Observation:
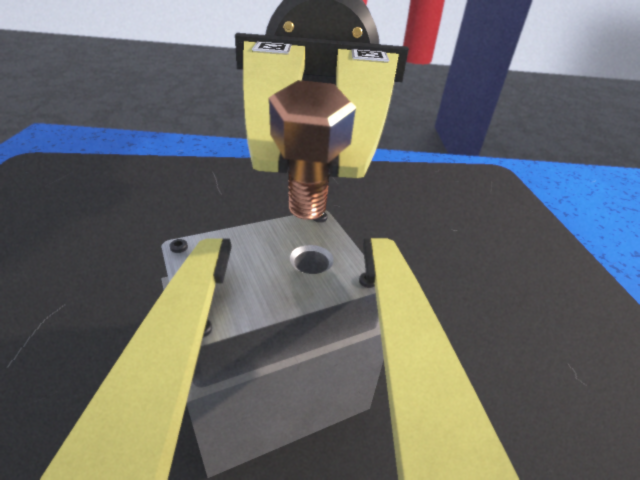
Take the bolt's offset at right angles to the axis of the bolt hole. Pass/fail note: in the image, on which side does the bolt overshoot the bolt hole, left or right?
Left

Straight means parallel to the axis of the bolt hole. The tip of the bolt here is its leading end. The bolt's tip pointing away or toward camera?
away
